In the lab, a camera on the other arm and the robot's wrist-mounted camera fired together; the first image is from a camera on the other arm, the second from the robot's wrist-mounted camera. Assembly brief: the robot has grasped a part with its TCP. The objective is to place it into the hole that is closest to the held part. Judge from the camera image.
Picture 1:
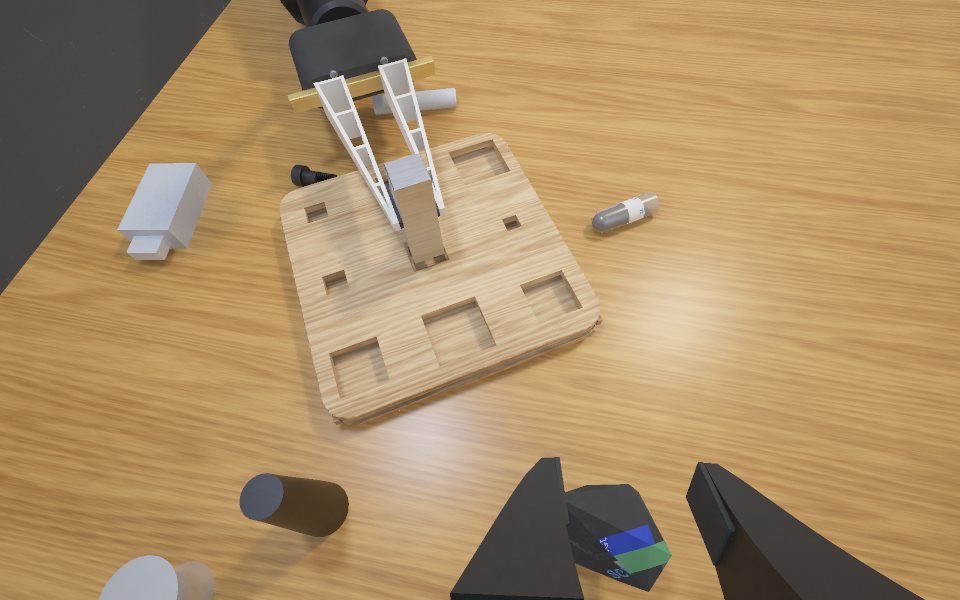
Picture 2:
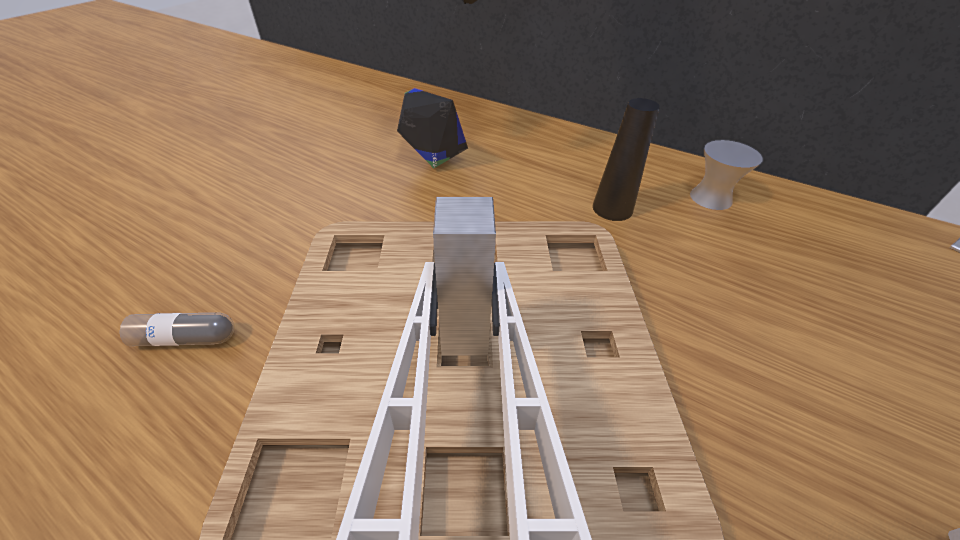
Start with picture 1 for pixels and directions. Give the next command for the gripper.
It's lined up and straight, so push it straight in.
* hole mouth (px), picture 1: [426, 251]
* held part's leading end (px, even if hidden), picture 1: [425, 247]
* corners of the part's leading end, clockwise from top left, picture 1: [406, 240], [434, 231], [443, 253], [415, 263]
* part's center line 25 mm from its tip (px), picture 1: [419, 222]
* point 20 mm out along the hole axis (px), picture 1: [421, 232]
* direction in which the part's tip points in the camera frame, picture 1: [0.03, 0.47, 0.88]
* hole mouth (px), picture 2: [464, 343]
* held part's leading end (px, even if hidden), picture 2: [464, 337]
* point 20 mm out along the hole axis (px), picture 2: [464, 314]
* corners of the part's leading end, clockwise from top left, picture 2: [444, 320], [485, 320], [486, 355], [442, 355]
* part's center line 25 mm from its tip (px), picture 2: [464, 298]
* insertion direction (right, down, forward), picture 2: [0.00, 0.71, 0.71]
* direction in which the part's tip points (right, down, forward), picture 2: [0.00, 0.71, 0.71]
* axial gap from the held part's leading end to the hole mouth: 5 mm
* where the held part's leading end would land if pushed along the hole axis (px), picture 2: [464, 343]
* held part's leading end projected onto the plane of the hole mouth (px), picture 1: [426, 251]
